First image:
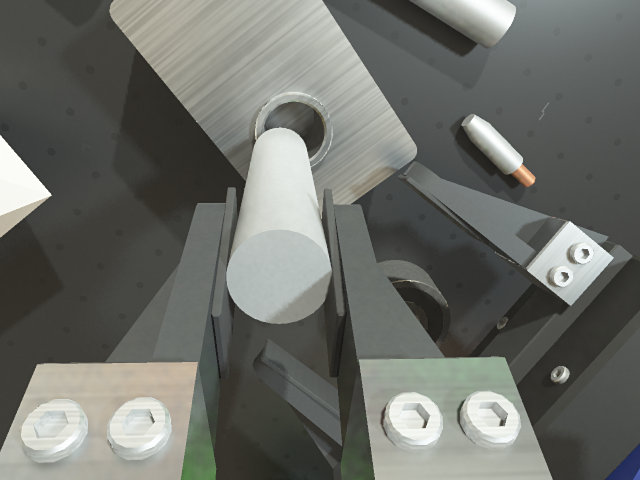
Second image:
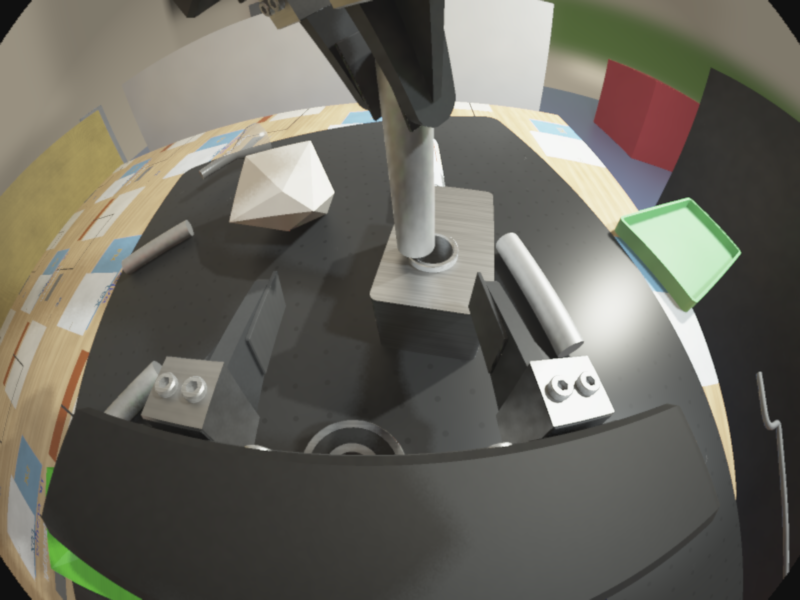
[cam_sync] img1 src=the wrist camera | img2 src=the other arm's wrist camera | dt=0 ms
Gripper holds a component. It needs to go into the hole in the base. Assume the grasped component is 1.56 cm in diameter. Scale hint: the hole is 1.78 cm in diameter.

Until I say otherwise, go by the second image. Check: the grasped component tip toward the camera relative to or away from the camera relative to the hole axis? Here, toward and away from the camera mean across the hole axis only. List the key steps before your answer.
Tip at (415, 244), hole at (432, 247)
Gap along the axis ≈ 2.5 mm
Pushed straight in, it lands at (415, 249)
Its miss has a component of 1.7 px toward the camera
Scale that way ≈ 1.63 px/mm
Offset = 1.7 / 1.63 = 1.0 mm
So: Toward
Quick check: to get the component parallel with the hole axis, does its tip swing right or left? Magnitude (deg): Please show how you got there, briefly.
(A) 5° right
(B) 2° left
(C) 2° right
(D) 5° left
Tip at (415, 244)
30 mm back along its center line: (412, 182)
If it were straight, that would be at (414, 183)
The difference has a component of 2.7 px left
At about 2.86 px/mm, that's 2.7 / 2.86 = 0.9 mm
Its back end leans asin(0.9 / 30) = 2° that way, so its tip points right
So: B
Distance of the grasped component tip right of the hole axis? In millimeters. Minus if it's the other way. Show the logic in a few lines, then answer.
Tip at (415, 244), hole at (432, 247)
Gap along the axis ≈ 2.5 mm
Pushed straight in, it lands at (415, 249)
Its miss has a component of 16.5 px left
Scale that way ≈ 2.35 px/mm
Offset = 16.5 / 2.35 = 7.0 mm
So: -7.0
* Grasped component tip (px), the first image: (280, 155)
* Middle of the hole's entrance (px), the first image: (294, 133)
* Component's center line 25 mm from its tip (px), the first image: (280, 179)
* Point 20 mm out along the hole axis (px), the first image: (298, 147)
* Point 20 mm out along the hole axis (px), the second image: (433, 210)
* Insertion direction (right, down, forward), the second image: [0.05, 0.59, 0.81]
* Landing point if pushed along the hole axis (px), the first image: (279, 153)
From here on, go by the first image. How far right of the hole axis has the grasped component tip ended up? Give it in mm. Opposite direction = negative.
-4.3
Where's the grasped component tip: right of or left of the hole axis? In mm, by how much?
Left, 4.3 mm
